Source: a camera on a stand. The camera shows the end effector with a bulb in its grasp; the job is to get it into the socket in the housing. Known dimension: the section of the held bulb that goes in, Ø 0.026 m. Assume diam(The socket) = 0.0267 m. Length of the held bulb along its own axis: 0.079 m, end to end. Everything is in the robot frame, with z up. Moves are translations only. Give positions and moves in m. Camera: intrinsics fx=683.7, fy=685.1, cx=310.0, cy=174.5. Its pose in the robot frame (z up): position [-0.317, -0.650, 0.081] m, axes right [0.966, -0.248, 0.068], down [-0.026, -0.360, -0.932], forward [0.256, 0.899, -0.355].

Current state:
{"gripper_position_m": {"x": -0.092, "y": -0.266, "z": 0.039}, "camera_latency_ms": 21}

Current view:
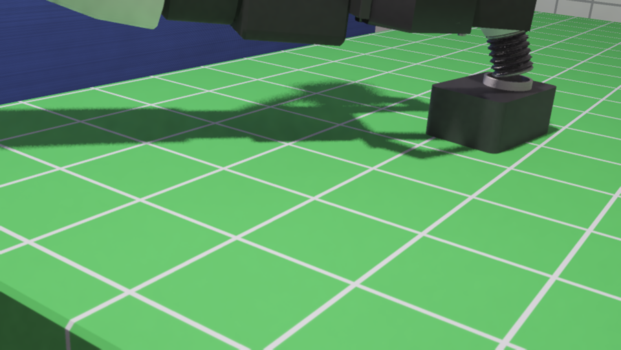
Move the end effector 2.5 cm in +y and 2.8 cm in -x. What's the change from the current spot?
{"x": -0.028, "y": 0.025, "z": 0.000}
